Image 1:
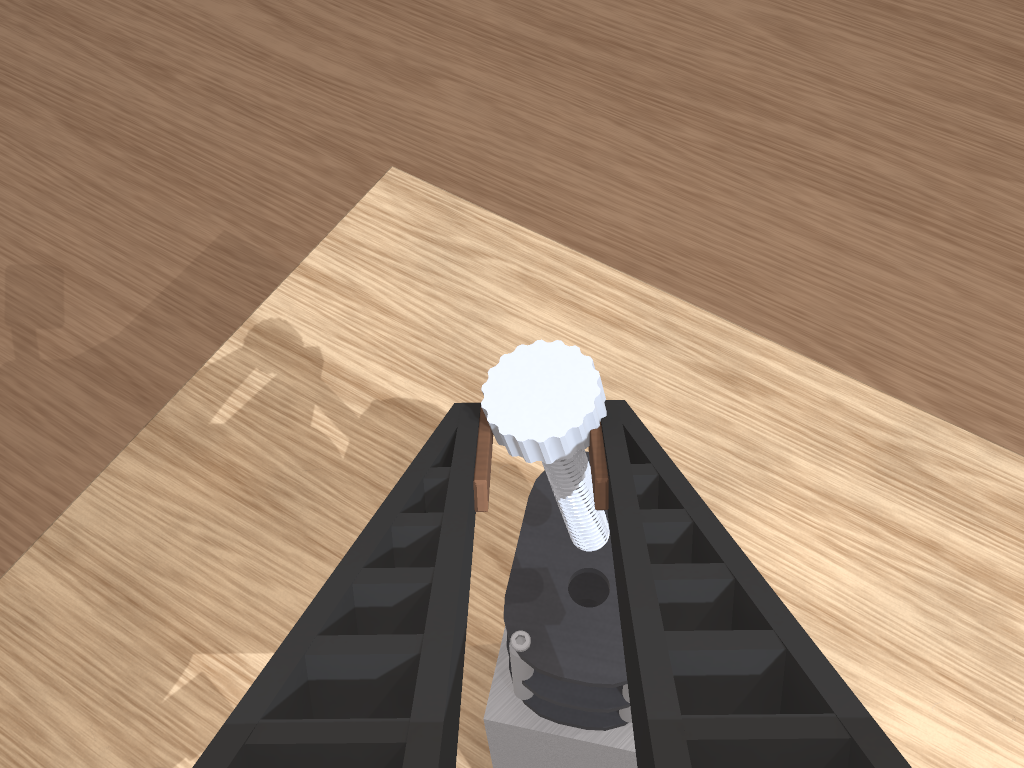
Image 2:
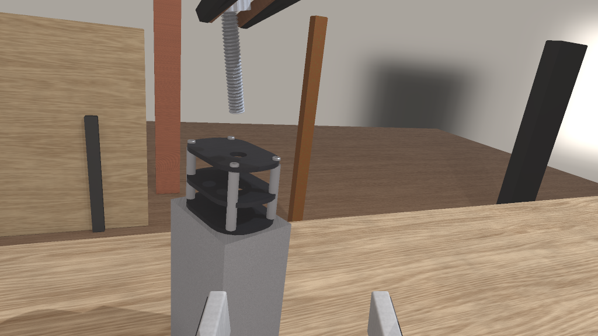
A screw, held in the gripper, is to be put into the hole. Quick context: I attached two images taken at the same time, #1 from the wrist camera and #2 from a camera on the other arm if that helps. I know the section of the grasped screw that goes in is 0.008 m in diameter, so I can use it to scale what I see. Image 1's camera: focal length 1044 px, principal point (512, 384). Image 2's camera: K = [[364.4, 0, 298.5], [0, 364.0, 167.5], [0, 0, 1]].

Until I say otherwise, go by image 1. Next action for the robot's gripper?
Tilt the screw's rear end 10.2 deg to the right, pivoting on its tip. Shift the screw 2 mm toward the viewer. Then slide it straight in.
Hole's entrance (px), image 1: (588, 587)
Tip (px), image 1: (590, 534)
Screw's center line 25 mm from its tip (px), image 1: (569, 474)
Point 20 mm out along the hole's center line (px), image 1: (591, 548)
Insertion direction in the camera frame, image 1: [0.03, 0.55, 0.84]
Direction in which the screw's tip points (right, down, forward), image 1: [0.21, 0.54, 0.81]
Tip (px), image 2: (236, 111)
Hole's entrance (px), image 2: (238, 154)
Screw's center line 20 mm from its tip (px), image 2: (233, 71)
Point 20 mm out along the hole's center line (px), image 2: (240, 115)
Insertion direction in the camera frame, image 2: [-0.11, 0.94, 0.31]
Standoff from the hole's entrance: 22 mm
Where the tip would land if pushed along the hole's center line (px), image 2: (234, 153)
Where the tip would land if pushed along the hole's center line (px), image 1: (587, 576)

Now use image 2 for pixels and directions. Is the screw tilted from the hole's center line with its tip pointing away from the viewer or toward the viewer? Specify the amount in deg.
7.1 deg away

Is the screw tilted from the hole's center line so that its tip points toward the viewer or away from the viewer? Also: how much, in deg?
7.1 deg away
